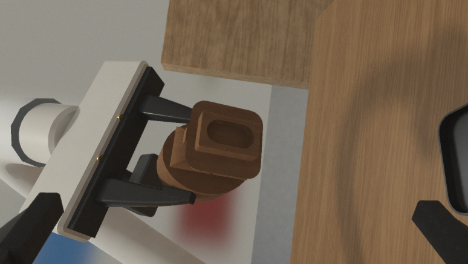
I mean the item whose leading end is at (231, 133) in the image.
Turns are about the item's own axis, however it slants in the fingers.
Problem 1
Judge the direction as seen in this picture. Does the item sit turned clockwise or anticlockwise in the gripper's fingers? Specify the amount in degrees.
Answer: 12° anticlockwise
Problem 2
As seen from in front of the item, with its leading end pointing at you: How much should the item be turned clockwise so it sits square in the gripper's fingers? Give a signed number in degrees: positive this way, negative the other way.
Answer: +12
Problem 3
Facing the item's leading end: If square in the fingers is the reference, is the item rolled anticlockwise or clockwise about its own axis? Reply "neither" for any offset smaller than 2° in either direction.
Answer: Anticlockwise
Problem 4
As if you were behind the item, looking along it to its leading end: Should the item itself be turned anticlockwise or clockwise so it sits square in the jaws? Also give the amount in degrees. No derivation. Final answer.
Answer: 12° anticlockwise
